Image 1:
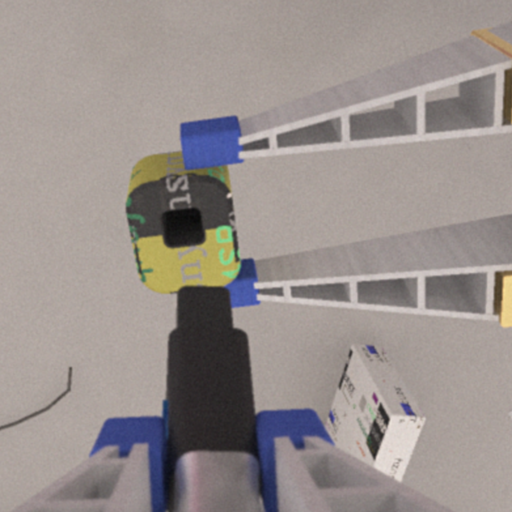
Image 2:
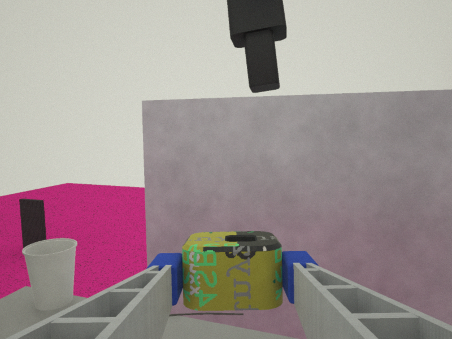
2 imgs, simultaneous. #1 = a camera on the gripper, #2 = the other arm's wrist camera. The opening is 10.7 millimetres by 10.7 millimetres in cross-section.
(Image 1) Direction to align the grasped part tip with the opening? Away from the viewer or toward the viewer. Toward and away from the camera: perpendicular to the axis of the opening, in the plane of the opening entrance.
away

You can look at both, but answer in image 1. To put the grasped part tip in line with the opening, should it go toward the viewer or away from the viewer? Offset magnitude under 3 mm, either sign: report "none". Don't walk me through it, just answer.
away

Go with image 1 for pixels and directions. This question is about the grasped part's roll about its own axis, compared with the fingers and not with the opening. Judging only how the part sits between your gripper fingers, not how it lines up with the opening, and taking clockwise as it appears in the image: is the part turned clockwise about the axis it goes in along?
Yes

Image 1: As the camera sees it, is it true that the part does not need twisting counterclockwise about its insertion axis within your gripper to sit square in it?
No

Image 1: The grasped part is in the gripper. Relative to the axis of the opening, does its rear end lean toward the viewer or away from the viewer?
away

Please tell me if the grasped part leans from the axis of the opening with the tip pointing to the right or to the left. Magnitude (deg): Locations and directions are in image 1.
left, 1 degree

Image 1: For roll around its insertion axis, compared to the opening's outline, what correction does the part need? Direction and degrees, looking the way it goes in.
Counterclockwise 10°

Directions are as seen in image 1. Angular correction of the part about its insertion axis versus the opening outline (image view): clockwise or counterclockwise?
counterclockwise
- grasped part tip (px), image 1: (202, 305)
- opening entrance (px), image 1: (183, 227)
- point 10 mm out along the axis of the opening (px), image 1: (182, 245)
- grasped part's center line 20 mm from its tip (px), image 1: (206, 375)
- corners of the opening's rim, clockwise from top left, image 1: (160, 212), (200, 207), (205, 242), (166, 247)
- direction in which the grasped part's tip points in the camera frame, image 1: [-0.01, -0.53, 0.85]
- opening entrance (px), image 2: (240, 238)
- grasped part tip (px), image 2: (265, 88)
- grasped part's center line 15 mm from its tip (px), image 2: (260, 46)
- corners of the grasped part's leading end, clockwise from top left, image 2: (249, 87), (278, 82), (279, 89), (252, 93)
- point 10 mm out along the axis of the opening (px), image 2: (240, 211)
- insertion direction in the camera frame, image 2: [0.02, 1.00, 0.00]
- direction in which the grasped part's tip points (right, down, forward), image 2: [0.12, 0.99, 0.00]
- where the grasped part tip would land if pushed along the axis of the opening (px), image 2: (268, 240)
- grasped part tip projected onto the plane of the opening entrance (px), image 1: (198, 193)

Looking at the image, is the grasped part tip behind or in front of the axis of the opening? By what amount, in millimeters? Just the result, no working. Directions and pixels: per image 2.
in front, 4.9 mm

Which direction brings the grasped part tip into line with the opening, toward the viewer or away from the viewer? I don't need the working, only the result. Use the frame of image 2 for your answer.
away
